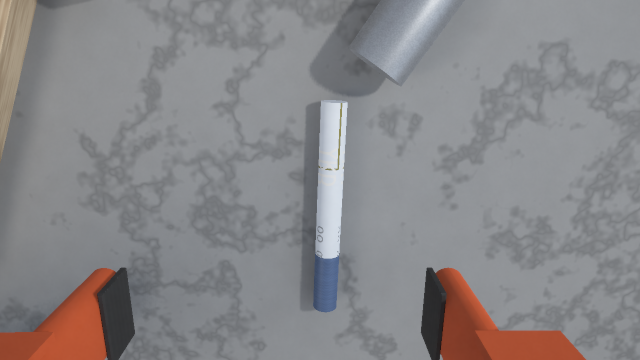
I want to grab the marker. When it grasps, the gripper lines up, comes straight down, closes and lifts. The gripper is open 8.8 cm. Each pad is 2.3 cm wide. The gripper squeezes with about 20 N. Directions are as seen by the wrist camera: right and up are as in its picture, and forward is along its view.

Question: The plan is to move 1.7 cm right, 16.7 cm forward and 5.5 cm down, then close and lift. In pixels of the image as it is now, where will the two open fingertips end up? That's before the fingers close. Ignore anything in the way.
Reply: (263, 311) and (389, 310)

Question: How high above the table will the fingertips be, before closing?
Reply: 0.7 cm

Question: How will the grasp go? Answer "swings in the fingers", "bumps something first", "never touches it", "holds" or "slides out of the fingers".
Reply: holds

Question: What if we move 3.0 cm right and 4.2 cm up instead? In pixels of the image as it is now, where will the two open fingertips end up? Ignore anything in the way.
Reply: (232, 161) and (522, 162)

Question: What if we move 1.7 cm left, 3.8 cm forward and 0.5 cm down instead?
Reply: (131, 286) and (356, 286)

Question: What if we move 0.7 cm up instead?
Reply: (131, 277) and (423, 276)
